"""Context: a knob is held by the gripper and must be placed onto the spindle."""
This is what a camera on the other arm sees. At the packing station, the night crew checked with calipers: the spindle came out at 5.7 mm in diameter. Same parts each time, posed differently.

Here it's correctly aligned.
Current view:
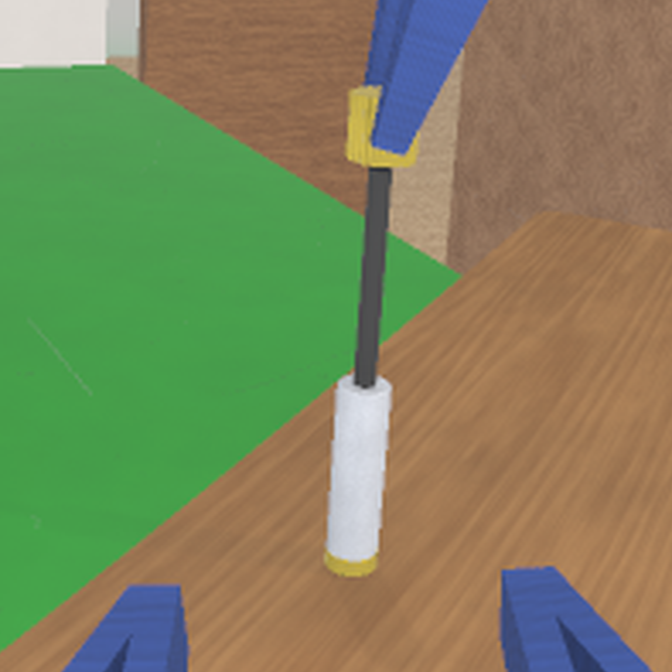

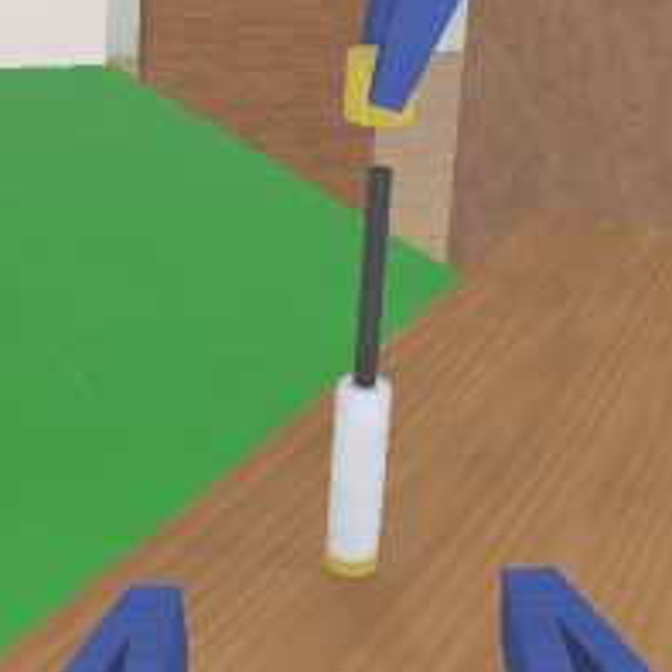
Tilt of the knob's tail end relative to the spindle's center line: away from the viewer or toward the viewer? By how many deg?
Toward, 4°
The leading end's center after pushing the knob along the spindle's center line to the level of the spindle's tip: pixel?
(376, 162)
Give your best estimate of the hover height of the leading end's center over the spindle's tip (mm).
11 mm
